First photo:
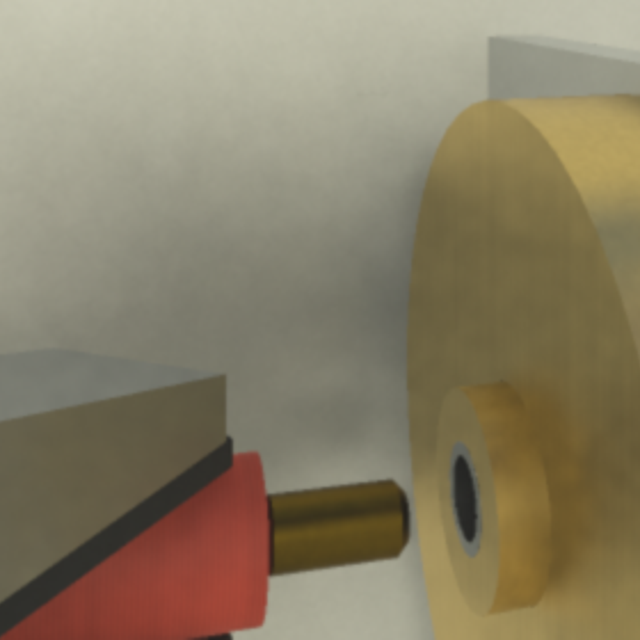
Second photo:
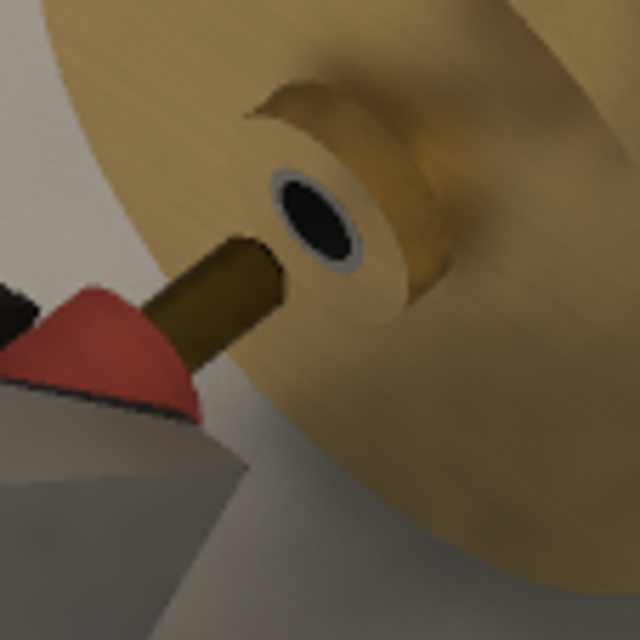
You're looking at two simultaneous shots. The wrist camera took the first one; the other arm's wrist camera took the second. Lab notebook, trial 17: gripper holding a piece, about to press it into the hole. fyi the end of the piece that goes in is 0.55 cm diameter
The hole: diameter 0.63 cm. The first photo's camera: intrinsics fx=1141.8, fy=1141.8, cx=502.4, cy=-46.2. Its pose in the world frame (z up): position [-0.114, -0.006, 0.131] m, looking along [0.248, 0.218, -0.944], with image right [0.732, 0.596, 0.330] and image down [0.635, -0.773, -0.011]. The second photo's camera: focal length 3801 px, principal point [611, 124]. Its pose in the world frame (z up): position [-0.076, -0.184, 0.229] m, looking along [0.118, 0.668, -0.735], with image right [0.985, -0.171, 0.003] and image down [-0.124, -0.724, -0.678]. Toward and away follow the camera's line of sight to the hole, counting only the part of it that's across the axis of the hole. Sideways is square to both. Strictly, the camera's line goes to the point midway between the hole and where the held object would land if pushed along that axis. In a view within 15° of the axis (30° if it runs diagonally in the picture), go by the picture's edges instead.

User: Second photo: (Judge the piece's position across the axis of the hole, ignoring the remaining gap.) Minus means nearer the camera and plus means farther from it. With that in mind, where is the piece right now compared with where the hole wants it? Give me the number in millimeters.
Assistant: -0.6 mm

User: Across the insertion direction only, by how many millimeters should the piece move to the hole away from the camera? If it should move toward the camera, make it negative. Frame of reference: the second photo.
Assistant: +0.6 mm

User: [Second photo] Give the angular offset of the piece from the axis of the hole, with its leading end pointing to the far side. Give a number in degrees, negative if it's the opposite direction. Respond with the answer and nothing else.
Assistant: -1

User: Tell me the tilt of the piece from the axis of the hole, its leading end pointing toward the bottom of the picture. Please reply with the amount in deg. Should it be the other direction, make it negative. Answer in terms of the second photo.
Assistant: 1

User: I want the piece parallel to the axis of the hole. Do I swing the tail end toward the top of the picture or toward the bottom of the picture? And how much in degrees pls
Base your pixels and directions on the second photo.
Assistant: 1° down
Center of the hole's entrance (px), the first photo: [465, 498]
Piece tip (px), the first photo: [404, 516]
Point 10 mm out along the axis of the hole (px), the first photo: [338, 519]
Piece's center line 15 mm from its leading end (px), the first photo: [201, 544]
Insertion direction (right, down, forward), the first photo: [0.94, 0.00, 0.33]
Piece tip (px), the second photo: [265, 263]
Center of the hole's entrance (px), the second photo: [316, 220]
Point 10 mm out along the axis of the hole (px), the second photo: [206, 310]
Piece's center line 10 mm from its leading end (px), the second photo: [150, 353]
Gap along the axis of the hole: 0.0051 m
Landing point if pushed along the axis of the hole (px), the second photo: [320, 218]
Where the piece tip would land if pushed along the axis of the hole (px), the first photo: [467, 506]
